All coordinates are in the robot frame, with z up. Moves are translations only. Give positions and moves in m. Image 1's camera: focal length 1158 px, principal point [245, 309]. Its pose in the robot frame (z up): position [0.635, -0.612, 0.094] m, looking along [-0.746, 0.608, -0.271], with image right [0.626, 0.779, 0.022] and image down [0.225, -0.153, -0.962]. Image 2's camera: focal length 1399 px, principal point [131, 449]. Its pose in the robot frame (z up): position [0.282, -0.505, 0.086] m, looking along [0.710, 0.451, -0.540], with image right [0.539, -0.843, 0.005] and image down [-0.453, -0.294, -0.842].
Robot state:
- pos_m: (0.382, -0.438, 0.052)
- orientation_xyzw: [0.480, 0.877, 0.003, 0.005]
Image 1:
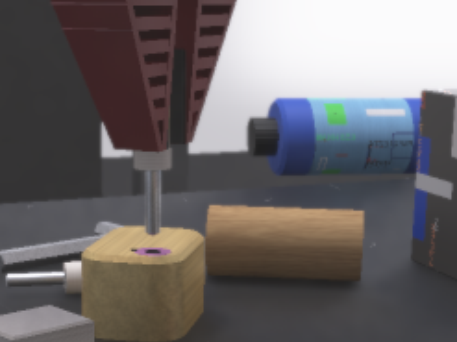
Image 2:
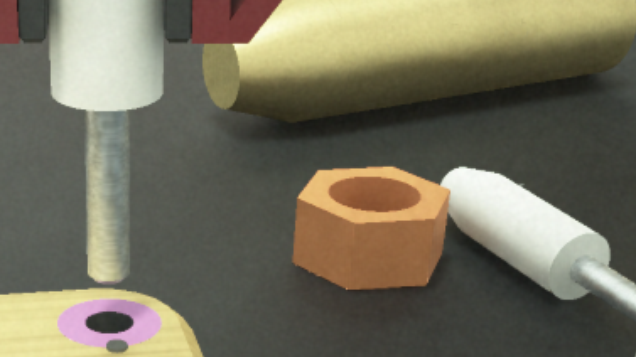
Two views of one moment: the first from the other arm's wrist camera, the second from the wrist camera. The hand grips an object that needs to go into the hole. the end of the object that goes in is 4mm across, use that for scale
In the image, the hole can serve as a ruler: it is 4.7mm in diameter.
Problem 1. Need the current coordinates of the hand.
(0.382, -0.438, 0.052)
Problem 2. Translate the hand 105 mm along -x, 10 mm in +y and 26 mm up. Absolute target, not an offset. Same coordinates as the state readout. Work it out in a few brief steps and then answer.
Now at (0.382, -0.438, 0.052)
Move by (-0.105, 0.010, 0.026)
x: 0.382 - 0.105 = 0.277
y: -0.438 + 0.010 = -0.428
z: 0.052 + 0.026 = 0.078
Answer: (0.277, -0.428, 0.078)
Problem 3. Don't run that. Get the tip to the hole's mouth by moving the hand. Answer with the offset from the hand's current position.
(0.000, 0.000, -0.005)
